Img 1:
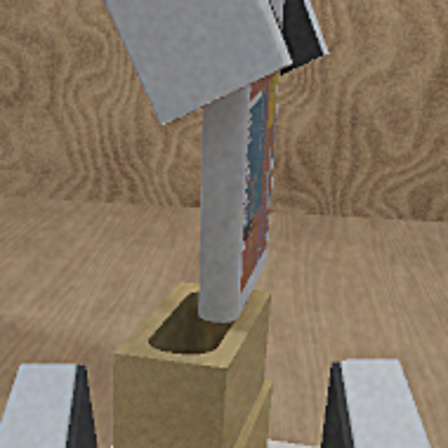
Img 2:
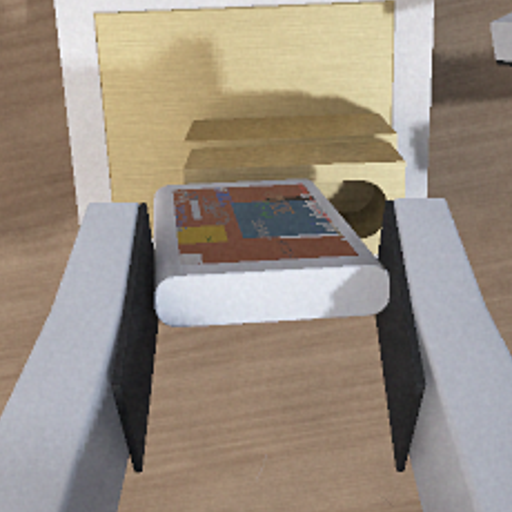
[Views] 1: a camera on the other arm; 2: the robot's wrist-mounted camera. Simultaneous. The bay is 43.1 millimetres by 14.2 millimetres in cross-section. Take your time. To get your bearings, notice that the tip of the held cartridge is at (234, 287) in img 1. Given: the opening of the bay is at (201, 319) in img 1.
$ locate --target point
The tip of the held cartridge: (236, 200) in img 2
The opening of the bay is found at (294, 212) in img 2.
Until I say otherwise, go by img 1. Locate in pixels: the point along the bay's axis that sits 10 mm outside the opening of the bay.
(203, 274)
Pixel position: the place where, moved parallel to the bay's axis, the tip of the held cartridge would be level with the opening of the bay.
(233, 303)
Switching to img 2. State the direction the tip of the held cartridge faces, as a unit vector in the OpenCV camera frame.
[-0.11, -0.31, 0.94]
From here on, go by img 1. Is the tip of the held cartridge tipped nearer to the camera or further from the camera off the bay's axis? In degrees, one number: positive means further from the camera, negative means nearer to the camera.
7
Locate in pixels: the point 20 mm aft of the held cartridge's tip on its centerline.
(238, 200)
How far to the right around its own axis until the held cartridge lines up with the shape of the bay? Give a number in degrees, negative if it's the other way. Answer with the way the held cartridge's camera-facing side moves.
1
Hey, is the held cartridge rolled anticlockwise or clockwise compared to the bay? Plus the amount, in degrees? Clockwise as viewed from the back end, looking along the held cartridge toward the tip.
1 degree clockwise
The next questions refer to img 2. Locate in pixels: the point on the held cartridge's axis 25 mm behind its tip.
(249, 232)
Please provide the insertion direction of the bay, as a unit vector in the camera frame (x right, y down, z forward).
[0.02, -0.32, 0.95]
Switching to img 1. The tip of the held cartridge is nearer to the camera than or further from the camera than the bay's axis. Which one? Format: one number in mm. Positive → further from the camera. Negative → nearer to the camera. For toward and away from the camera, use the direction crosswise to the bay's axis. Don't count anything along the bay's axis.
12.2
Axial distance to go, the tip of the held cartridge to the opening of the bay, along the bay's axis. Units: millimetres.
3.9 mm
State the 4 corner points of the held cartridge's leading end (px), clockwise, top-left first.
(234, 254), (269, 258), (234, 325), (194, 320)
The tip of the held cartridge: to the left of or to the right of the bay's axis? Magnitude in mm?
7.0 mm right
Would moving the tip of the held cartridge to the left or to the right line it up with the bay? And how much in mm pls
7.0 mm left
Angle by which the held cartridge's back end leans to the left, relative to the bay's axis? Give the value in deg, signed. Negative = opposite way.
1
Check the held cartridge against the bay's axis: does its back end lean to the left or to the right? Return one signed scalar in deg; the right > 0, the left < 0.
-1
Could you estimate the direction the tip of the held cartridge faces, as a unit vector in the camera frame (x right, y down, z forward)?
[-0.01, 0.84, 0.54]
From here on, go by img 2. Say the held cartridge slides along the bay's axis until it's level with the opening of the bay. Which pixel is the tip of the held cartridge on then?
(237, 195)
